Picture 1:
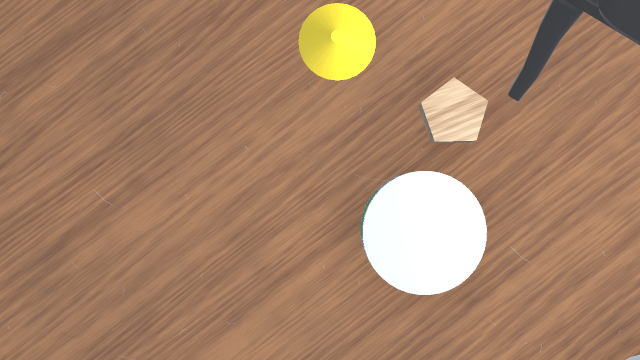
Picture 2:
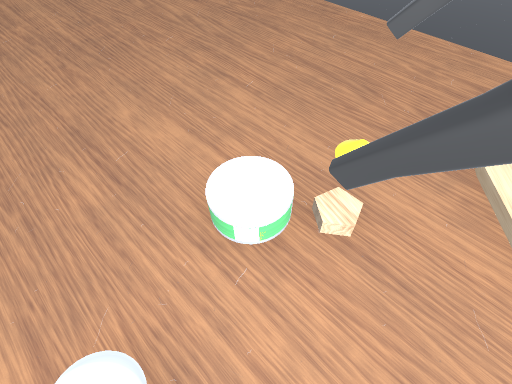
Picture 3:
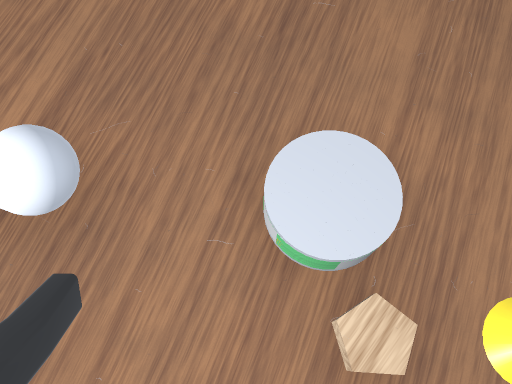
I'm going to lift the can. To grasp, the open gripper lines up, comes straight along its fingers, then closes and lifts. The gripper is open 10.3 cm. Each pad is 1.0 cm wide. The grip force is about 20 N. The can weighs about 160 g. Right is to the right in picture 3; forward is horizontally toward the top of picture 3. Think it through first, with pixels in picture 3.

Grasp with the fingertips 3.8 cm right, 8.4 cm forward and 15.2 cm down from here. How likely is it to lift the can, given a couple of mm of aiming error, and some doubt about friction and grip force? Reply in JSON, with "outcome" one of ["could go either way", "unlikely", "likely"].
Open fingertips: (251, 187) and (417, 187)
Their height above the table: 3.3 cm
Way in: clear.
The fingers overlap it by 0.7 cm from their tips.
Width at the pads: 8.4 cm
Once gripped, the pads press on it head-on.
Weight: about 160 g
Center of mass: (328, 201)
The pads can hold that.
Answer: {"outcome": "likely"}
